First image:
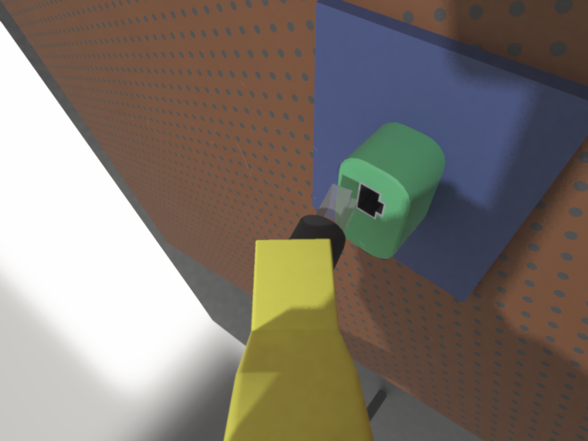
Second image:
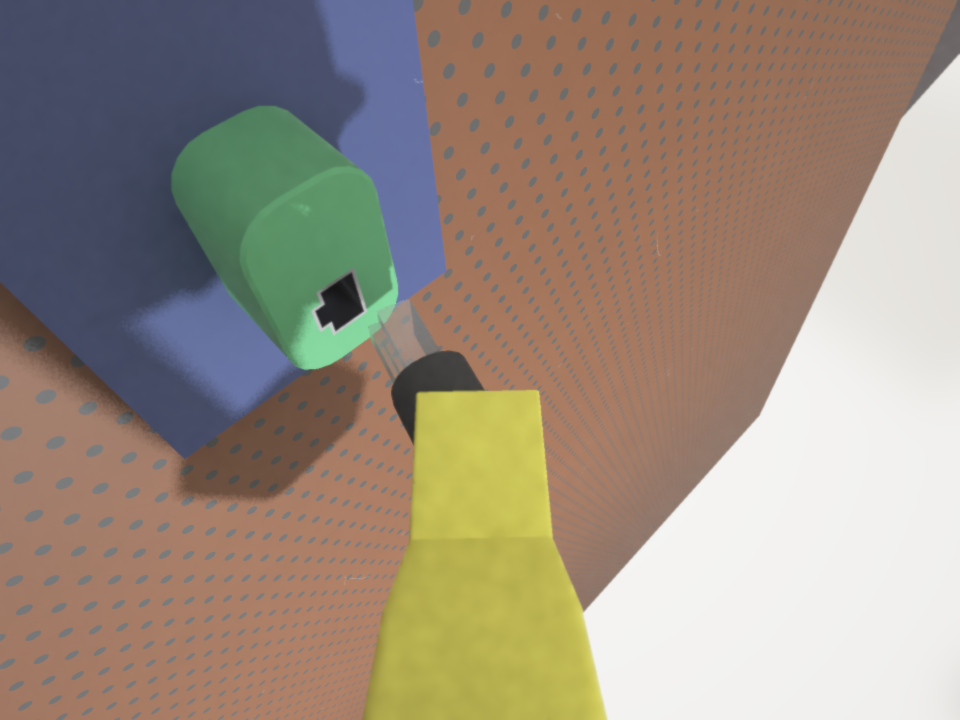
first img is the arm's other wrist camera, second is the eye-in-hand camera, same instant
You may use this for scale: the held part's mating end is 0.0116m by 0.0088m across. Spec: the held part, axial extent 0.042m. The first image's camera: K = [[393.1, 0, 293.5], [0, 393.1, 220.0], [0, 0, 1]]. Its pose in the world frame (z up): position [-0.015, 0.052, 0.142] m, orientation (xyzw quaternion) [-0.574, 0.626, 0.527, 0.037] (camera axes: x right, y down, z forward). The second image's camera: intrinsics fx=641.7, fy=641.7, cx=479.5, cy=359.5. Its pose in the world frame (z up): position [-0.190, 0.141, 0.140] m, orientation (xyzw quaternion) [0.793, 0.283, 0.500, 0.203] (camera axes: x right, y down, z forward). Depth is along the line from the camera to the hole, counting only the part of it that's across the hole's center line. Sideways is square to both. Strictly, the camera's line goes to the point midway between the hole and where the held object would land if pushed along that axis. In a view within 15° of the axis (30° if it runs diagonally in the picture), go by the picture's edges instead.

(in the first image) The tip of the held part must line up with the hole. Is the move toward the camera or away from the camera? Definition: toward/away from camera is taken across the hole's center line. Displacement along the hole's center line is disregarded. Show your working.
The first image: tip at (340, 198), hole at (367, 200)
The second image: tip at (395, 322), hole at (343, 302)
Let g be the gap along the axis, d the offset away from the first image's camera, and s the offset to the right in the first image
s ≈ -6.8 mm
In the first image it looks 5.3 mm out along the axis: 0.81 g + 0.58 d + 0.02 s = 5.3
In the second image it looks 9.7 mm out along the axis: 0.8 g - 0.47 d - 0.38 s = 9.7
Solving: g = 7.9 mm, d = -1.7 mm
=> Away
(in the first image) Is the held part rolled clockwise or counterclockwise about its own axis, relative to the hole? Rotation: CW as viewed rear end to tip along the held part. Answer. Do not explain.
Clockwise
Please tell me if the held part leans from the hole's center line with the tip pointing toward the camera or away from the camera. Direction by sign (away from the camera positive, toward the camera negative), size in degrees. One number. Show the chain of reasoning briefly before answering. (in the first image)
If it were straight, the held part would be seen about 57° from end-on
It's seen about 52° from end-on
Its rear end leans 57 - 52 = 5° toward the camera, so its tip points away from the camera
=> +5
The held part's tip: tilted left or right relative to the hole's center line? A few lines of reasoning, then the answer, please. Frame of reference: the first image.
Tip at (340, 198)
10 mm back along its center line: (328, 221)
If it were straight, that would be at (321, 218)
The difference has a component of 8.1 px right
At about 3.28 px/mm, that's 8.1 / 3.28 = 2.5 mm
Its rear end leans asin(2.5 / 10) = 14° that way, so its tip points left
=> Left
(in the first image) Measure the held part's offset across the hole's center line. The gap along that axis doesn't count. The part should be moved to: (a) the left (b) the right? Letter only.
b
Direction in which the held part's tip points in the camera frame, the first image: [0.42, -0.73, 0.54]
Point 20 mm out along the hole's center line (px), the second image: (410, 366)
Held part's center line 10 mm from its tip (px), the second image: (417, 361)
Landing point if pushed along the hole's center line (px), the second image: (370, 299)
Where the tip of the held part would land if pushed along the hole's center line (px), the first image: (355, 184)
